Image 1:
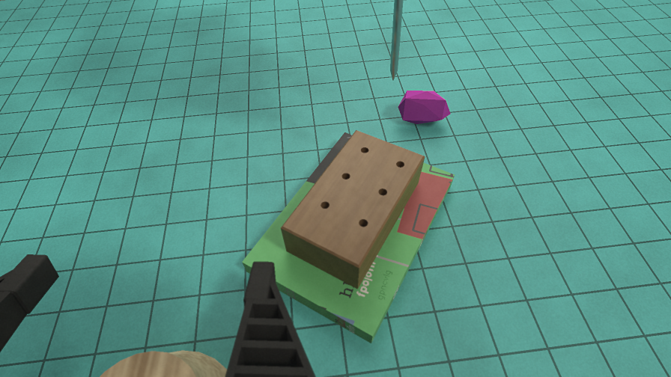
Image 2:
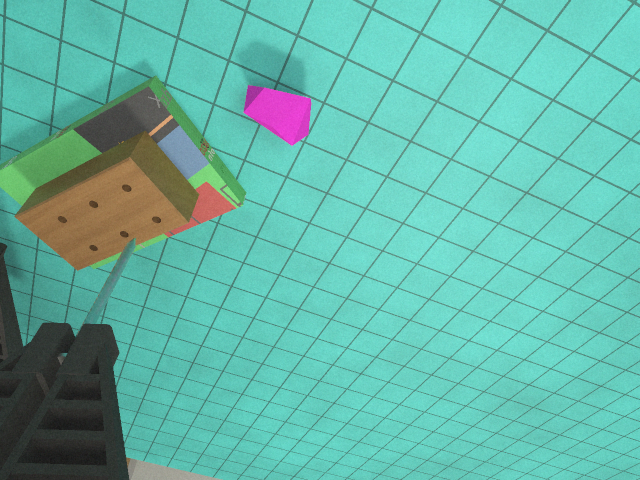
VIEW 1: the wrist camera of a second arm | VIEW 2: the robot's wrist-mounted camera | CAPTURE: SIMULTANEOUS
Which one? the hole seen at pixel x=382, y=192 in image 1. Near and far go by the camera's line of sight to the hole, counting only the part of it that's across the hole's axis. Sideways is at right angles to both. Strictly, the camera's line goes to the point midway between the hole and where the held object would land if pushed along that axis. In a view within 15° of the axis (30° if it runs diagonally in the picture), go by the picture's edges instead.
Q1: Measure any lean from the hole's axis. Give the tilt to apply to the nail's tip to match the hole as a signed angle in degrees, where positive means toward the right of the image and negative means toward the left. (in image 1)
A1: -3°

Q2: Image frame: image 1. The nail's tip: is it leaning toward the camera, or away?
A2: toward

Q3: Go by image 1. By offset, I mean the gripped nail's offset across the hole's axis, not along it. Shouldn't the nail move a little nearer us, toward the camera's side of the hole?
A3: Yes
